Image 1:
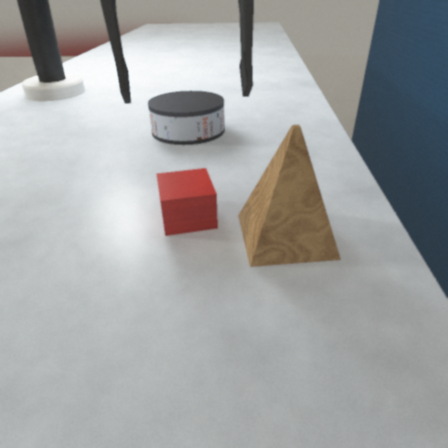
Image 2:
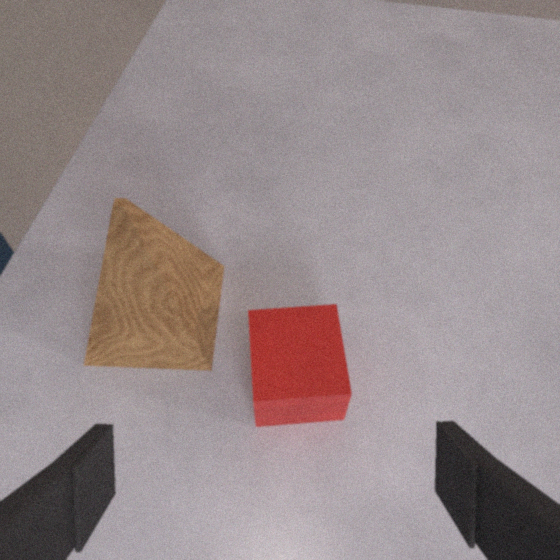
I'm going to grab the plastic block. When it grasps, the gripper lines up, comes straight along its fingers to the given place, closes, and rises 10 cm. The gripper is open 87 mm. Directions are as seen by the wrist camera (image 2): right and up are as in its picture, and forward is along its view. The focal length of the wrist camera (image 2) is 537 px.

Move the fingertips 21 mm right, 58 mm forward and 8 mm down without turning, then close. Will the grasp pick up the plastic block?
No
